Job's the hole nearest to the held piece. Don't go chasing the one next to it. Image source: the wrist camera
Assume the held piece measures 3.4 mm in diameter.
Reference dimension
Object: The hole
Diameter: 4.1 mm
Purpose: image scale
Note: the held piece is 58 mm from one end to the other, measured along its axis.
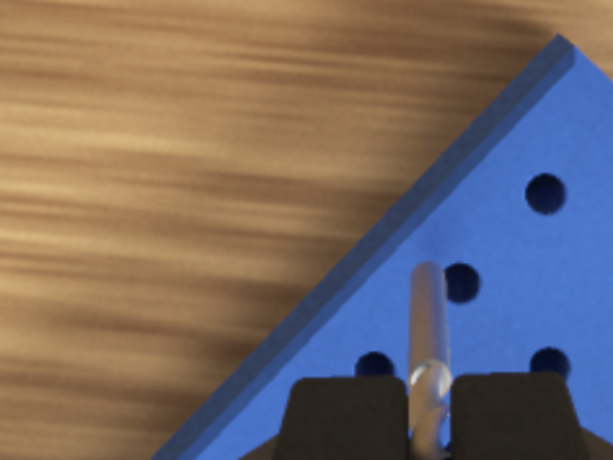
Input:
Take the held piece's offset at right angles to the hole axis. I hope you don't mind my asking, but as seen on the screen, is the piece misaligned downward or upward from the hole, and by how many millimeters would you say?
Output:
Upward, 2 mm
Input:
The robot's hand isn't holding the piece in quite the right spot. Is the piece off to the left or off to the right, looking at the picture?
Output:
It's off to the left.
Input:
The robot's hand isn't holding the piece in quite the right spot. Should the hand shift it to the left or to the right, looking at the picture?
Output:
It should shift it to the right.
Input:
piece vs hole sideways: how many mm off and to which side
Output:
3 mm, left
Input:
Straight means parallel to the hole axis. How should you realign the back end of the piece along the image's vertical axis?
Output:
Tilt it up
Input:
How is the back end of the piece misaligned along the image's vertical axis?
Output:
Tilted down
